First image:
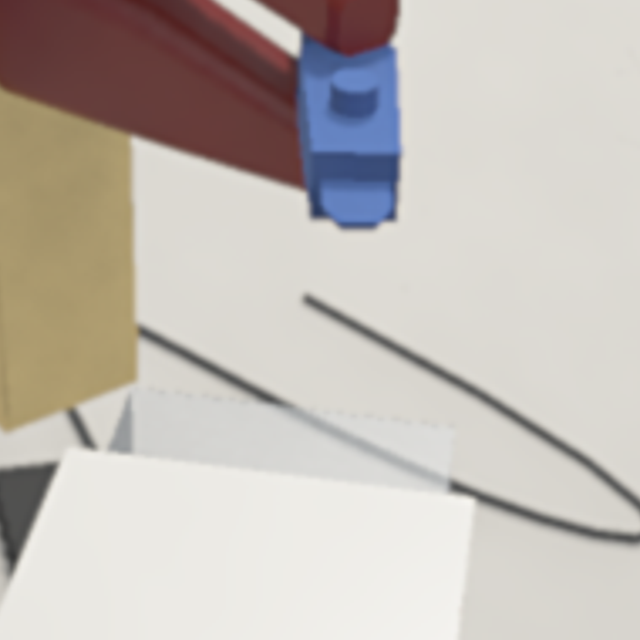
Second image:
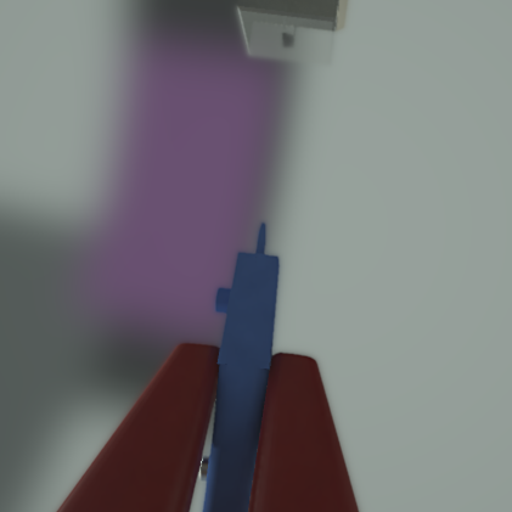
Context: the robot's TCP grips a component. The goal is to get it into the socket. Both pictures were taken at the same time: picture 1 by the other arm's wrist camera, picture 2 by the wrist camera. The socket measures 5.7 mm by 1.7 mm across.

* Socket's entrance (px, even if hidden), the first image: [290, 496]
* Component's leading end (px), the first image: [358, 226]
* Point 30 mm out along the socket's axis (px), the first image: [362, 212]
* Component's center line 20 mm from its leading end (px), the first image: [347, 88]
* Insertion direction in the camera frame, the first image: [-0.10, 0.58, -0.81]
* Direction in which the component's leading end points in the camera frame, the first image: [0.08, 0.58, -0.81]
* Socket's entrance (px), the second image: [288, 40]
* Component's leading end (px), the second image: [264, 224]
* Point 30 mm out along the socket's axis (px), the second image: [262, 236]
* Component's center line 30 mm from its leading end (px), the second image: [235, 440]
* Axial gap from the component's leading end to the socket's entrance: 28 mm
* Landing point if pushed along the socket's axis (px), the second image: [288, 40]
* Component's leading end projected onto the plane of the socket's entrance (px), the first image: [290, 496]
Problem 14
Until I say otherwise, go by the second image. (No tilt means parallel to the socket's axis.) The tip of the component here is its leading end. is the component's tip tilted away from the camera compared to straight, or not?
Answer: yes
